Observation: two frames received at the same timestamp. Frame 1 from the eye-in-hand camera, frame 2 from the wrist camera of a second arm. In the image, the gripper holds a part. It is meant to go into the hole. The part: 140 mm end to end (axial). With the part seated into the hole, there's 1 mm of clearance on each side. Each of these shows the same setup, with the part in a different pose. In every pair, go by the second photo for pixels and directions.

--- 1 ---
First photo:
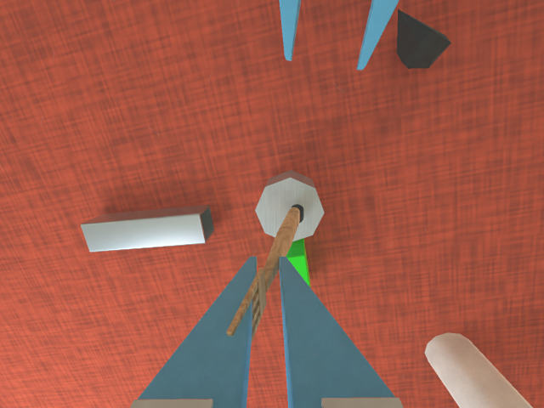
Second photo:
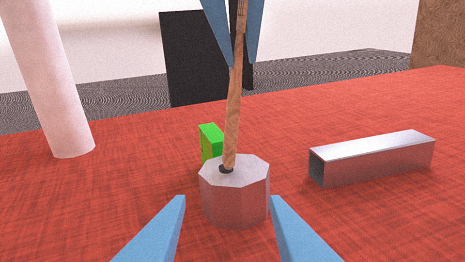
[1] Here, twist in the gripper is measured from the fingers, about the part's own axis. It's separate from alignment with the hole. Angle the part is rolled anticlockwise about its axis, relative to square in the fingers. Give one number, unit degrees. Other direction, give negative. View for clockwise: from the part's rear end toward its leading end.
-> 3.1
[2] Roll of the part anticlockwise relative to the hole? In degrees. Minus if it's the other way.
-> 3.1
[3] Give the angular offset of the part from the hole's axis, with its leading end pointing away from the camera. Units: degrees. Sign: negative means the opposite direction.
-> -0.7
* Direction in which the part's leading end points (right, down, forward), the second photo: [-0.09, 0.93, 0.35]

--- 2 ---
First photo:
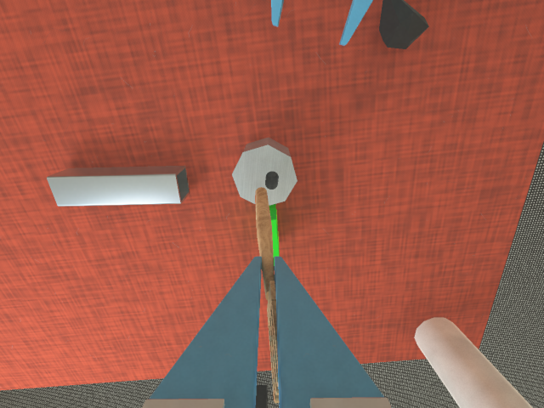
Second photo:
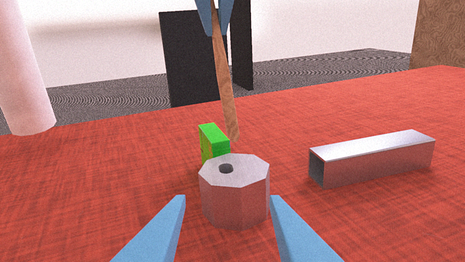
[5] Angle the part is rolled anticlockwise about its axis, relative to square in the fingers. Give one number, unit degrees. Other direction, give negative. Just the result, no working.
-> -3.8
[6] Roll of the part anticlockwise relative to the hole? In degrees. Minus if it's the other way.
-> 1.7
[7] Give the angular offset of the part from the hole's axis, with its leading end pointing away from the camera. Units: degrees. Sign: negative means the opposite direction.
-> -4.5
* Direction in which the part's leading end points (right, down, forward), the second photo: [0.16, 0.94, 0.30]

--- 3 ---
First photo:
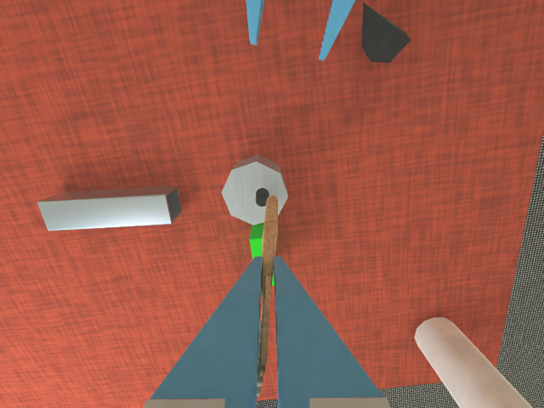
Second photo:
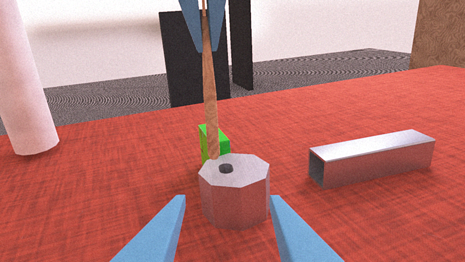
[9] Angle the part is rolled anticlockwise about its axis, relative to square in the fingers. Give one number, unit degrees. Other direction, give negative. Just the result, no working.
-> -7.3
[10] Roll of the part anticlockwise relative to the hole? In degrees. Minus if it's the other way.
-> -4.1
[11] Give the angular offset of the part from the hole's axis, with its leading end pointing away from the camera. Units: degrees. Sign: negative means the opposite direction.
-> -4.2
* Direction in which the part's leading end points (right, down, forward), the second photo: [0.05, 0.95, 0.30]

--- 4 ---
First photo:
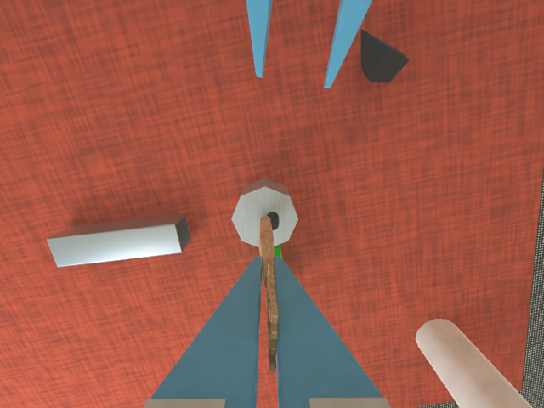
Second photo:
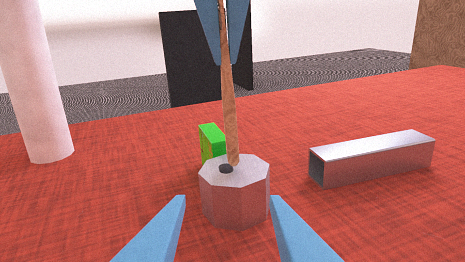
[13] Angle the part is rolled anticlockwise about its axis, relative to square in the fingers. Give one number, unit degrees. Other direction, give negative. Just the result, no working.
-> -1.8
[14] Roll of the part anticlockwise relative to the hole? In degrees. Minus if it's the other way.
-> -1.9
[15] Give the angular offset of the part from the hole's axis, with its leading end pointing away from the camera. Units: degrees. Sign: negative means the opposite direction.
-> 6.3
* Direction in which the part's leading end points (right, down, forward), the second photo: [0.07, 0.88, 0.47]

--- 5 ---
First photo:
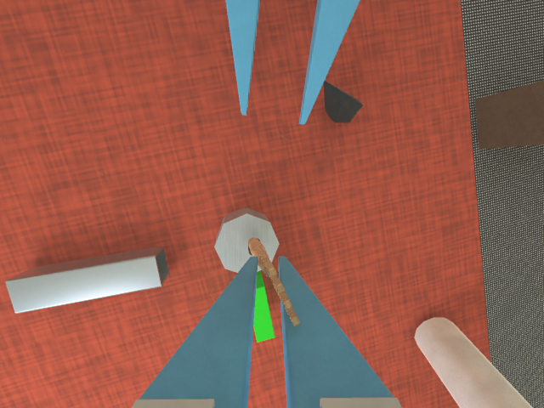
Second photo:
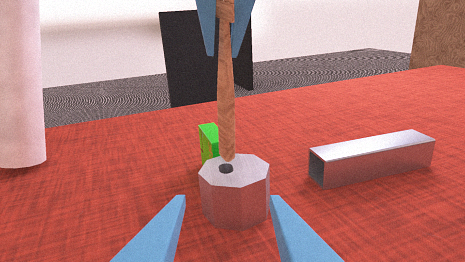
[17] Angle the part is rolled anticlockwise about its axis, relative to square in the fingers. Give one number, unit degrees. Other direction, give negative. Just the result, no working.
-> 25.2
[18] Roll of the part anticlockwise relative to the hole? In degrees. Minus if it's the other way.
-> 23.2
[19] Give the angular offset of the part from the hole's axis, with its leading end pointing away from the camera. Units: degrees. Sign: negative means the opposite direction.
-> 10.9
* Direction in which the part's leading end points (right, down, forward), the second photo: [0.01, 0.84, 0.54]
